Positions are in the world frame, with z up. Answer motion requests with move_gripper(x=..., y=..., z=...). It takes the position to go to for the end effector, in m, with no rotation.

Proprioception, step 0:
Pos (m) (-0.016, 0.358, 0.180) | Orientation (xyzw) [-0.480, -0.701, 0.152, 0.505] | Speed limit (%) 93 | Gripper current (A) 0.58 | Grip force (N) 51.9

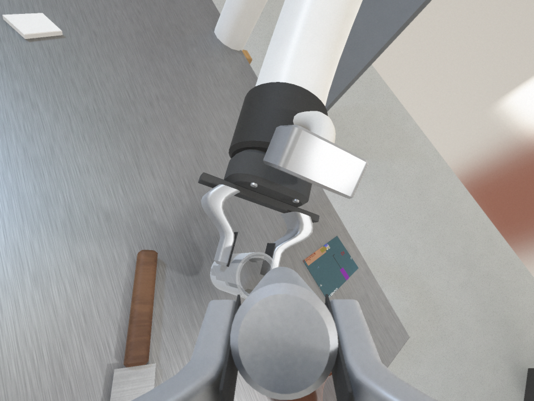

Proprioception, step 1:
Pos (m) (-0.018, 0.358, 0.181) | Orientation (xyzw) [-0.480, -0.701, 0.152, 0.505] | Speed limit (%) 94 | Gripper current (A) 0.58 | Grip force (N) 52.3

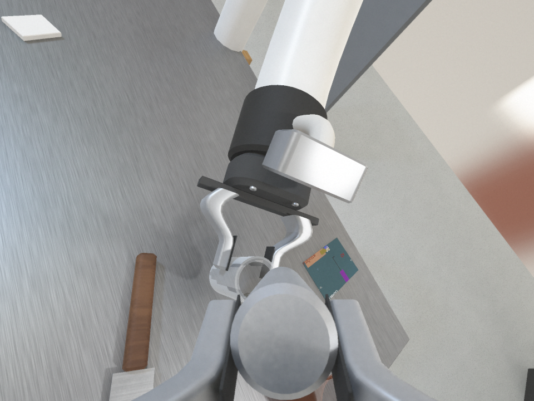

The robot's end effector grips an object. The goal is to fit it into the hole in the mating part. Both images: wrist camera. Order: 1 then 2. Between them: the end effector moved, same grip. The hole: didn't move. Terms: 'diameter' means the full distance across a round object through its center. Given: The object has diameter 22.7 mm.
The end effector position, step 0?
(-0.016, 0.358, 0.180)
